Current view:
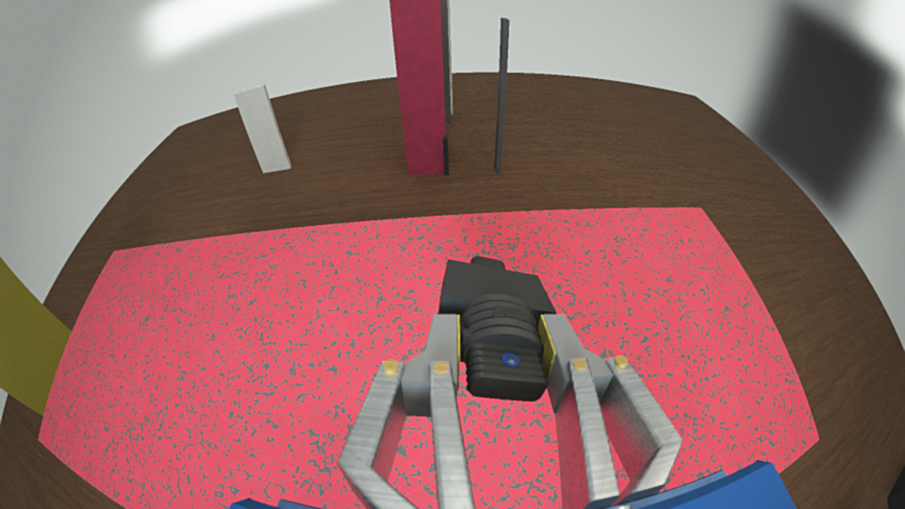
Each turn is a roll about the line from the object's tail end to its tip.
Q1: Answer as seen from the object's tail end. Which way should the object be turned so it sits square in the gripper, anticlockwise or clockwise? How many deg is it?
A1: anticlockwise, 11°
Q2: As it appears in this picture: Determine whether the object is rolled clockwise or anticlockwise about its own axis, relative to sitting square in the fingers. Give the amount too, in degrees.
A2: clockwise, 11°
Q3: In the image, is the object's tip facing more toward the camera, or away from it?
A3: away
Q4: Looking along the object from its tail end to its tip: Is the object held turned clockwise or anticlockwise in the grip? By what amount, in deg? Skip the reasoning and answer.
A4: clockwise, 11°
